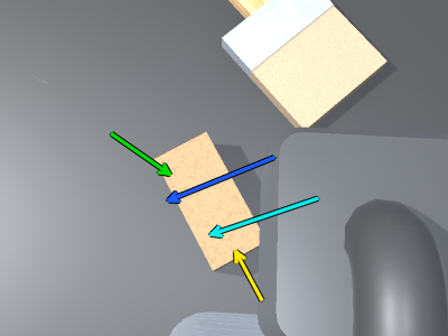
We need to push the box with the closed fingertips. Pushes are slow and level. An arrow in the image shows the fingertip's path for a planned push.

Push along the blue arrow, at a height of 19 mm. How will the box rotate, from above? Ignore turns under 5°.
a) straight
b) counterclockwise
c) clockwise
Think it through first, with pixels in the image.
The push goes from (273, 157) to (168, 200).
In the image, it goes mostly left.
The center of mass is at (210, 202).
The push's line passes above the center of mass.
Pushing left, above the center of mass, turns it counterclockwise.
Answer: b
